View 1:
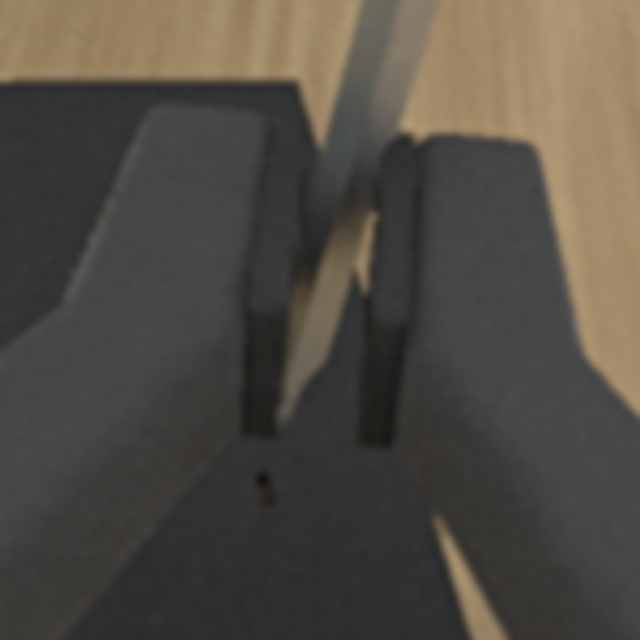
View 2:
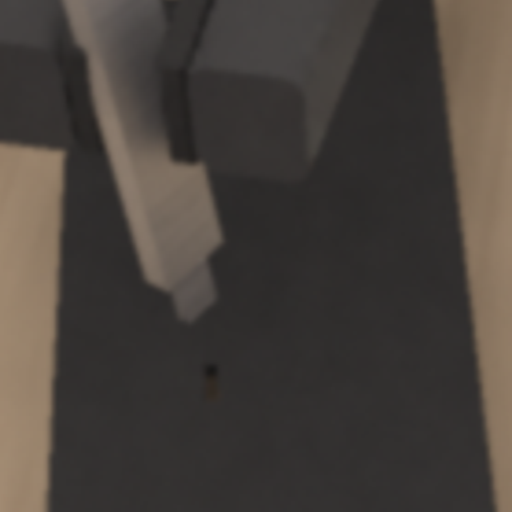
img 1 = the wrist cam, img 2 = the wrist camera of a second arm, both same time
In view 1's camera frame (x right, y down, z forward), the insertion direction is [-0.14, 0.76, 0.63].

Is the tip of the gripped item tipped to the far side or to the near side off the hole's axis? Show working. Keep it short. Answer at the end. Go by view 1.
If it were straight, the gripped item would be seen about 45° from end-on
It's seen about 38° from end-on
Its top leans 45 - 38 = 7° to the near side, so its tip points to the far side
Answer: far side
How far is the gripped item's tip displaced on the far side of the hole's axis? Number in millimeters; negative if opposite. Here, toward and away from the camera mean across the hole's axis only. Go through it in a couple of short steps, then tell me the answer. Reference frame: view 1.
View 1: tip at [276, 420], hole at [265, 488]
View 2: tip at [198, 308], hole at [210, 383]
Let g be the gap along the axis, d the offset away from view 1's camera, and s the offset to the right in view 1
s ≈ 0.3 mm
In view 1 it looks 5.8 mm out along the axis: 0.68 g + 0.73 d = 5.8
In view 2 it looks 6.7 mm out along the axis: 0.57 g - 0.76 d + 0.31 s = 6.7
Solving: g = 9.9 mm, d = -1.3 mm
Answer: -1.3
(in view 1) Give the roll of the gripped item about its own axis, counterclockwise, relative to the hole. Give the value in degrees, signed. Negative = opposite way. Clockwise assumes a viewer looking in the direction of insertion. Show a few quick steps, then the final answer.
Across its tip, its midline runs from [270, 417] to [281, 424]
Matched to the hole, that would run from [269, 420] to [282, 420]
So it's rolled about 42° clockwise
Answer: -42
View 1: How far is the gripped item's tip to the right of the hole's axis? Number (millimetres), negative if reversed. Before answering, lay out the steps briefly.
Tip at [276, 420], hole at [265, 488]
Gap along the axis ≈ 9.9 mm
Pushed straight in, it lands at [267, 499]
Its miss has a component of 3.8 px right
Scale that way ≈ 11.25 px/mm
Offset = 3.8 / 11.25 = 0.3 mm
Answer: 0.3
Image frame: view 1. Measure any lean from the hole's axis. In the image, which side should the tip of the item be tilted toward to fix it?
Right
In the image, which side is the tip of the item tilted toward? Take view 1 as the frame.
Left
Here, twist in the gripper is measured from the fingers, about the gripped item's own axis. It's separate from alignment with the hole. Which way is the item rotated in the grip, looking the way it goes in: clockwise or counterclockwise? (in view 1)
clockwise
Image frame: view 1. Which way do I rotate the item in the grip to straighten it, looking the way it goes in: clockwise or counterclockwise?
counterclockwise
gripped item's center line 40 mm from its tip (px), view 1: [384, 59]
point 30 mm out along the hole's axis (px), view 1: [293, 223]
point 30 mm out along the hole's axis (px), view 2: [170, 174]
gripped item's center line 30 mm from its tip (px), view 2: [124, 42]
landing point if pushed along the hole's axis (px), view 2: [210, 371]
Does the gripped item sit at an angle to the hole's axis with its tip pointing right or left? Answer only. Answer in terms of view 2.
right
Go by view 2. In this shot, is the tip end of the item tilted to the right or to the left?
It's tilted to the right.
